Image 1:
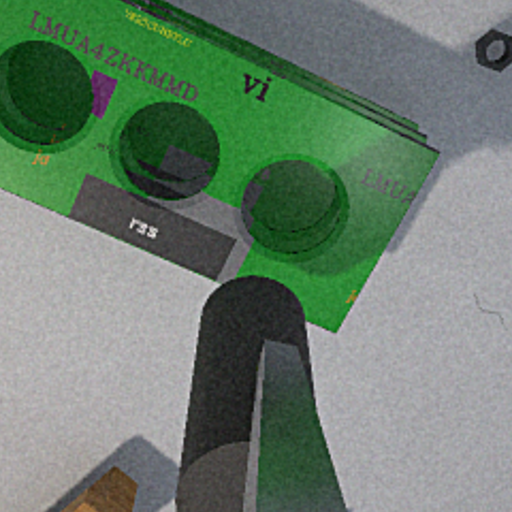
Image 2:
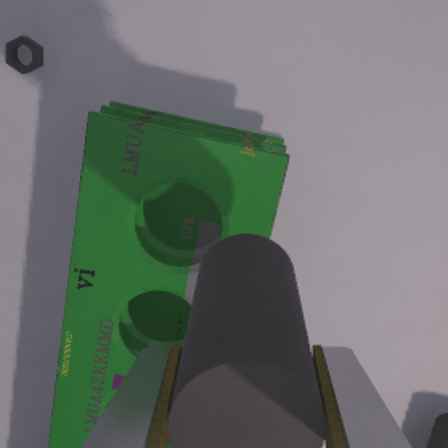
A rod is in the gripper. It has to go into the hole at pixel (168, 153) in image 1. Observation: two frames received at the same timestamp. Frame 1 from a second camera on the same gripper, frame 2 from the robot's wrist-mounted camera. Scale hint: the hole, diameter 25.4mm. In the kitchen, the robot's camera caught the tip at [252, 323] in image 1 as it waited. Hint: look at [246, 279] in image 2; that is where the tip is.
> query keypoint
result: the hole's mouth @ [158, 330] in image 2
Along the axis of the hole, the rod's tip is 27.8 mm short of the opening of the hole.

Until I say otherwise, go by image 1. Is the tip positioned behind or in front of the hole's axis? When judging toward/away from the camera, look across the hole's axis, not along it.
behind
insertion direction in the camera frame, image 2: [0.00, -0.36, 0.93]
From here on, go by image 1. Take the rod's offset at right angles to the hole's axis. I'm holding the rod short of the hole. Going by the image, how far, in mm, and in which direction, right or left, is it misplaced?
26 mm, right
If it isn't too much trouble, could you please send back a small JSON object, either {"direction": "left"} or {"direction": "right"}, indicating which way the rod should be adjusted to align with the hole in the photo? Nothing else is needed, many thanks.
{"direction": "left"}
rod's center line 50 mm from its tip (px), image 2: [246, 387]
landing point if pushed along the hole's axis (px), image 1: [253, 274]
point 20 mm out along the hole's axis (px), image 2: [149, 362]
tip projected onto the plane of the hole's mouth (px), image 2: [246, 244]
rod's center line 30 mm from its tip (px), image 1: [252, 394]
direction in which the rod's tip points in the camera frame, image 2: [0.00, -0.36, 0.93]
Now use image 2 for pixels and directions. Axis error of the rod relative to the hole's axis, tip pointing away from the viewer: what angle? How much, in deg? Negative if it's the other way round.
0.0
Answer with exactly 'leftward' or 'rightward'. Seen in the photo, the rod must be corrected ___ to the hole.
leftward
